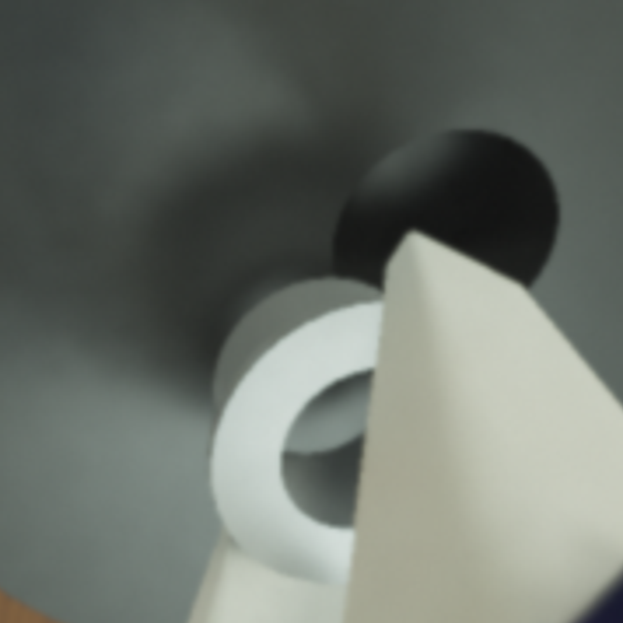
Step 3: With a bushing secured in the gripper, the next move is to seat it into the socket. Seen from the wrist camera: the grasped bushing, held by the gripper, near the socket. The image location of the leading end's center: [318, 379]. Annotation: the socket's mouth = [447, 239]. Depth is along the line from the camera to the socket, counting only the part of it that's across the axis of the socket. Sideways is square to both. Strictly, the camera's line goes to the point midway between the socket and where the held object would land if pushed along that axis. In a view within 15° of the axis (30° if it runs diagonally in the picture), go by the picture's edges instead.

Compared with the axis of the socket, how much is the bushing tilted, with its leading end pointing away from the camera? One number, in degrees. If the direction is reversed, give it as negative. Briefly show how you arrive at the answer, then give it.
Leading end at [318, 379]
10 mm back along its center line: [346, 419]
If it were straight, that would be at [340, 433]
The difference has a component of 8.9 px closer to the camera
At about 7.1 px/mm, that's 8.9 / 7.1 = 1.3 mm
Its rear end leans asin(1.3 / 10) = 7° that way, so its leading end points farther from the camera
=> 7
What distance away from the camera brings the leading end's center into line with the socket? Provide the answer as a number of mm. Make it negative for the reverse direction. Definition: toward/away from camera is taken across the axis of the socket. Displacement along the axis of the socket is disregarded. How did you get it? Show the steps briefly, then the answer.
Leading end at [318, 379], socket at [447, 239]
Gap along the axis ≈ 4.0 mm
Pushed straight in, it lands at [310, 358]
Its miss has a component of 44.4 px farther from the camera
Scale that way ≈ 7.12 px/mm
Offset = 44.4 / 7.12 = 6.2 mm
=> -6.2
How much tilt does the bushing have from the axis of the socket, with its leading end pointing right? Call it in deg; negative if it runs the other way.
-8
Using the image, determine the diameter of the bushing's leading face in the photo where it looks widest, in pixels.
214 px
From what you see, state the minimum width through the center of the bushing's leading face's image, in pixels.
182 px
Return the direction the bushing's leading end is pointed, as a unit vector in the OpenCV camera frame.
[-0.33, -0.46, 0.82]
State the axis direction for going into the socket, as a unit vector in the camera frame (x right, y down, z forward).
[-0.26, -0.61, 0.75]
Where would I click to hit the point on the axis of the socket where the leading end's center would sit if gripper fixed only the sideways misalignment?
[459, 258]
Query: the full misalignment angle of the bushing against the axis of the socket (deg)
11°
